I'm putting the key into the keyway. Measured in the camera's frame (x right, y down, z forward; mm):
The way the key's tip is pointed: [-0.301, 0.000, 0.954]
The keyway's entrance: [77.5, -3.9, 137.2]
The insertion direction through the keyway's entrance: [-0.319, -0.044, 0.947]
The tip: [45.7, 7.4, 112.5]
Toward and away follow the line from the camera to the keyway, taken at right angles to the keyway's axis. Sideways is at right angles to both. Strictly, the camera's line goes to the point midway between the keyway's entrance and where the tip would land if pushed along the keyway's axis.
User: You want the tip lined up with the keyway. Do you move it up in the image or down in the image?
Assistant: up
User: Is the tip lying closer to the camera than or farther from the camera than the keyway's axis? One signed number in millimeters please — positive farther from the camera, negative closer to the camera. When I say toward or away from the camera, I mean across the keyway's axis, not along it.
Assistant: -37
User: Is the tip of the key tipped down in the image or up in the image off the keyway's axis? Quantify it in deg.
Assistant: 2.5° down
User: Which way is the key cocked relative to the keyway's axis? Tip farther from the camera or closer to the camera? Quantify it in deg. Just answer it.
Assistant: 1.3° farther
